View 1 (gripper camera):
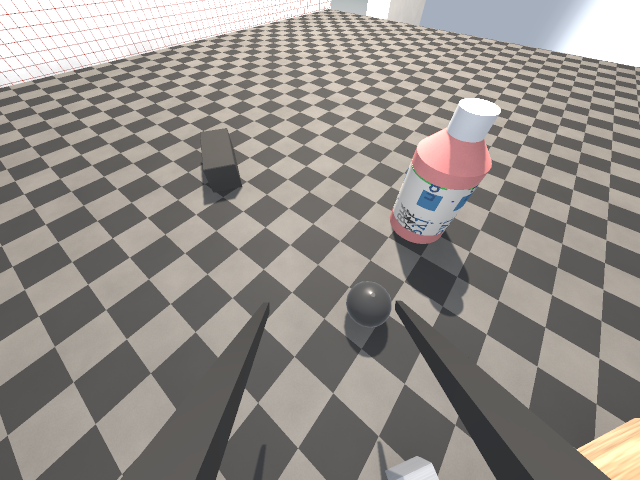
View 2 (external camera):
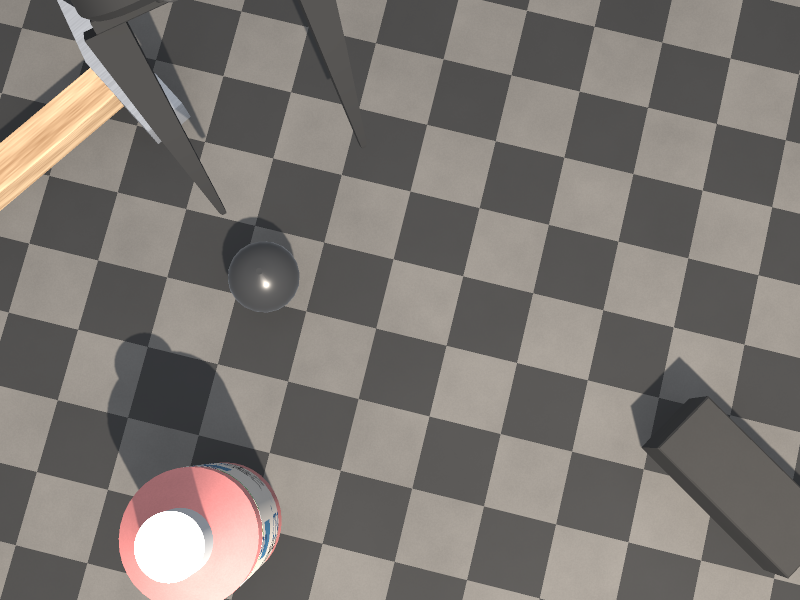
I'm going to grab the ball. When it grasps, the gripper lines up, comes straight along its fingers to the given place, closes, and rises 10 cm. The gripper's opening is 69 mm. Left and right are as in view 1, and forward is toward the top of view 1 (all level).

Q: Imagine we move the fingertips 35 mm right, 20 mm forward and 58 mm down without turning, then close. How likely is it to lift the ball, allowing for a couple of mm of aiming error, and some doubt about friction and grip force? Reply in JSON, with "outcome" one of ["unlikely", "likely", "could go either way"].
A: {"outcome": "could go either way"}

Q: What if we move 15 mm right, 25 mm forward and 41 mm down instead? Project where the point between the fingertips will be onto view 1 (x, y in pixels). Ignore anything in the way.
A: (347, 292)

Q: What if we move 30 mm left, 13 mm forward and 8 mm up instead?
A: (279, 276)

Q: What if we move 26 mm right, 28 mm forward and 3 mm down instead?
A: (371, 264)

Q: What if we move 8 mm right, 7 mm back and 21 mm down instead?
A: (344, 329)

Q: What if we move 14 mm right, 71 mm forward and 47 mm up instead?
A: (357, 153)

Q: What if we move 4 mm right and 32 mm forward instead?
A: (336, 256)
